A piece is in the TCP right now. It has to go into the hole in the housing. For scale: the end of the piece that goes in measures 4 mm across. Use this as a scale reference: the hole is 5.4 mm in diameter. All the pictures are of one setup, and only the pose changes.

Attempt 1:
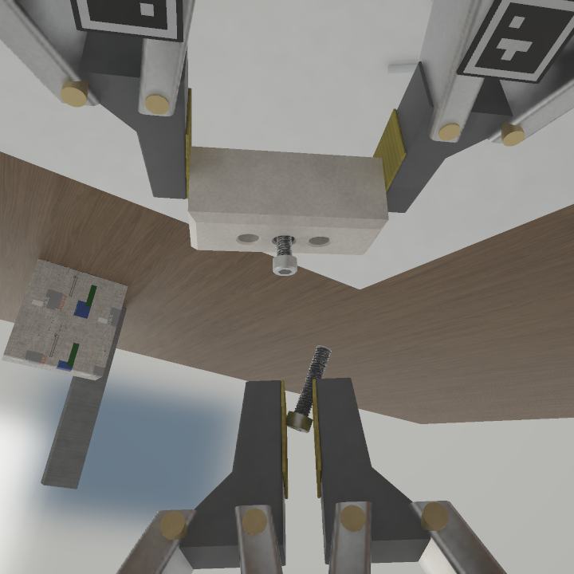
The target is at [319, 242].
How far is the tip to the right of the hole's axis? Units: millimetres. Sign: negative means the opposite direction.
-0.2

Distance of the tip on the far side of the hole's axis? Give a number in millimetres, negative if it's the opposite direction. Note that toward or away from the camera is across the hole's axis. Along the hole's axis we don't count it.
4.8

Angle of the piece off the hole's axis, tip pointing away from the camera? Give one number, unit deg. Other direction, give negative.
2

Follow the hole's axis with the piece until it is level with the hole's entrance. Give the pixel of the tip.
[318, 249]

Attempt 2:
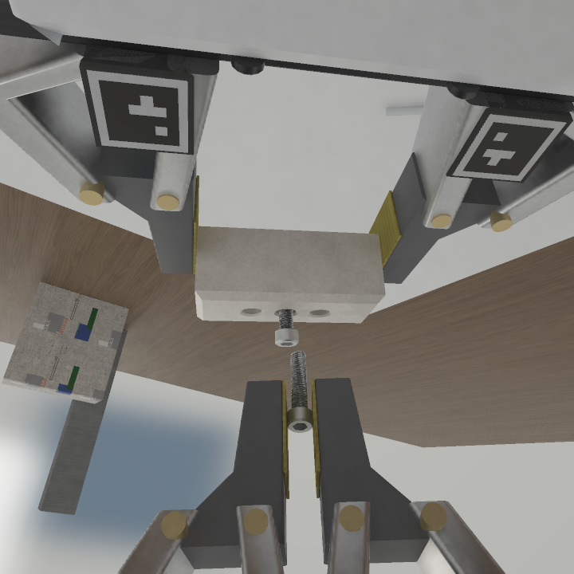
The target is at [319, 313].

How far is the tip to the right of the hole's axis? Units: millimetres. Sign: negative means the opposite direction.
-6.1

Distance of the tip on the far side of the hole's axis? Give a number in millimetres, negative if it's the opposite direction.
-1.7

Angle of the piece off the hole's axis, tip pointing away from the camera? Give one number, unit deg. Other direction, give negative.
23

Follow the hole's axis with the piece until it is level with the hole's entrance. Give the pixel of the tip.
[296, 312]

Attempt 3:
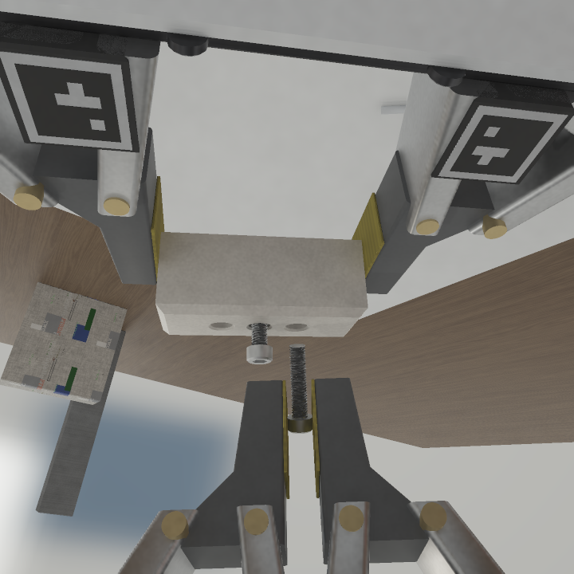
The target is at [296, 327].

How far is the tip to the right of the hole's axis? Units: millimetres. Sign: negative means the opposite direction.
0.0

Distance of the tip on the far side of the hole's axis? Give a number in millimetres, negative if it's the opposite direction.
-1.6

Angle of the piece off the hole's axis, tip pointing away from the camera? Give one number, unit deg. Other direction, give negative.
-24

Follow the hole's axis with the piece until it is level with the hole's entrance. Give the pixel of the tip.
[296, 325]

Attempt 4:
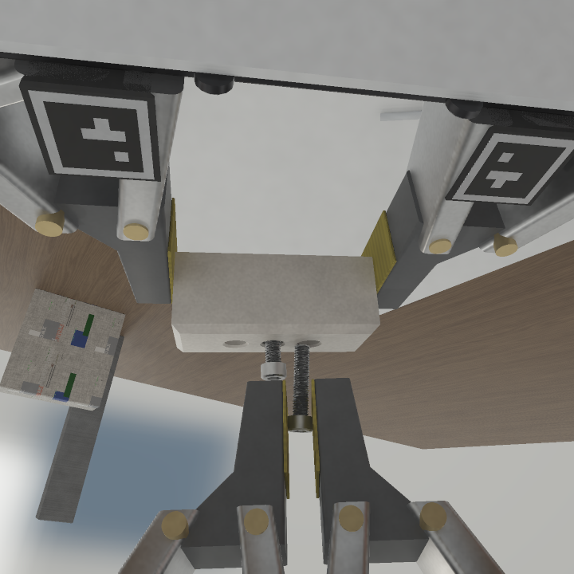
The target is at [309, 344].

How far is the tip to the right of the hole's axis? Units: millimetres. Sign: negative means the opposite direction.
-1.8

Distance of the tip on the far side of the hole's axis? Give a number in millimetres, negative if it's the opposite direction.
0.5

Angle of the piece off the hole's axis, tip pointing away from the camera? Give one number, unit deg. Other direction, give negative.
0

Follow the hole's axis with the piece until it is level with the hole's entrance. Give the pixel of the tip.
[302, 345]

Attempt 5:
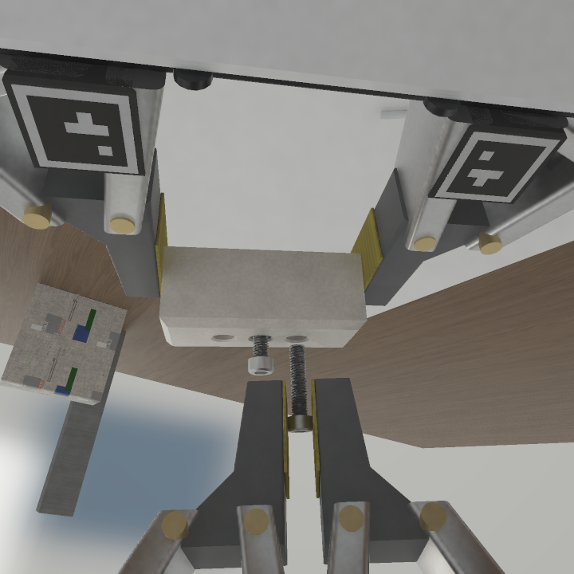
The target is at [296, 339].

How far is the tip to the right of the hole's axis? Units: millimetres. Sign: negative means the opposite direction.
0.0

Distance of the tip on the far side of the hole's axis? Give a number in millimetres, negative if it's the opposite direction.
0.0

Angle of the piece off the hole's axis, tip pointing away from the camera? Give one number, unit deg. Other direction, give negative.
0

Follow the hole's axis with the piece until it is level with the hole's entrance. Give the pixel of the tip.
[296, 339]

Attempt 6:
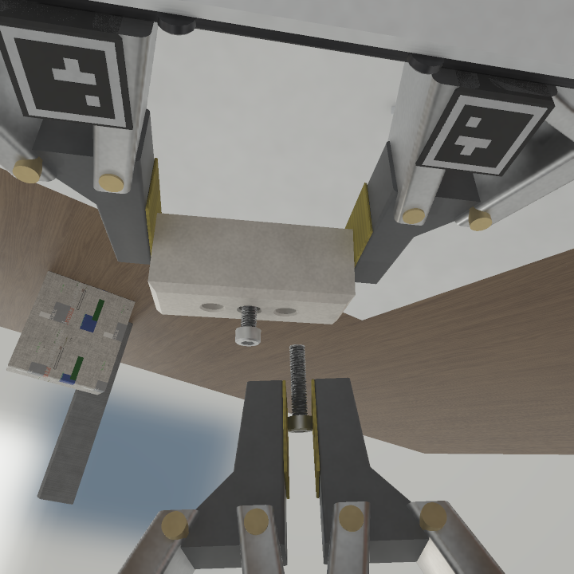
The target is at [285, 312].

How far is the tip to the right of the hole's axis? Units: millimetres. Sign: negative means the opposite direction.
3.0

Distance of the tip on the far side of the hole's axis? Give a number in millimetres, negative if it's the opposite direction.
2.2

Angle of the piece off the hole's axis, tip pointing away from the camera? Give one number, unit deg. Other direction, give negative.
0

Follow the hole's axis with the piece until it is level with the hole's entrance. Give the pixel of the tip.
[297, 315]

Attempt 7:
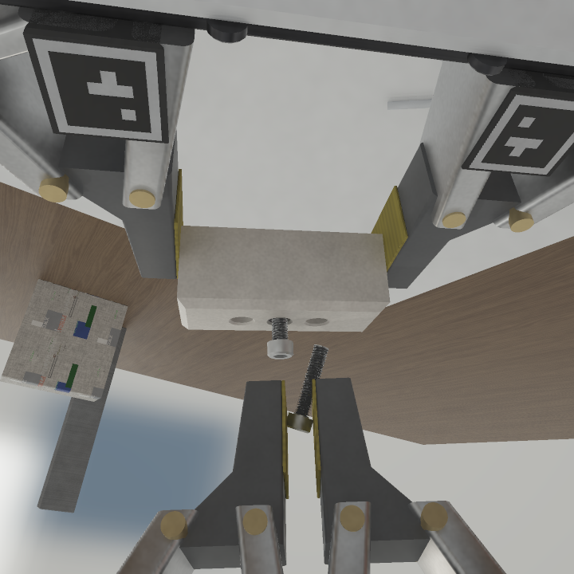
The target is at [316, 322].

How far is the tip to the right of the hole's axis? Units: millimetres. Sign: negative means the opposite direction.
0.9

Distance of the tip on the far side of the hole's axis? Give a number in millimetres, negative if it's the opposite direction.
3.4

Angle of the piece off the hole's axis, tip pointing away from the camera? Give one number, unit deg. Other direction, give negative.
-6

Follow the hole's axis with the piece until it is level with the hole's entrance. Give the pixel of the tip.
[320, 326]

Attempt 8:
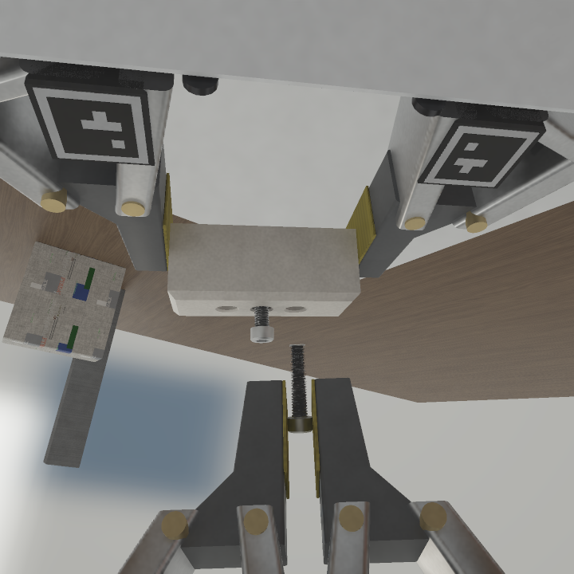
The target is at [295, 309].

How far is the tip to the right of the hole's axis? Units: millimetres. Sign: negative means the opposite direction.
0.1

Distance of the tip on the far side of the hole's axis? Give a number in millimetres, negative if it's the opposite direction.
-9.8

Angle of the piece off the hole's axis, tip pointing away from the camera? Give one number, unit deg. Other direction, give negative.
-10

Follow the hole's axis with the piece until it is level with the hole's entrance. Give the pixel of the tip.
[295, 299]
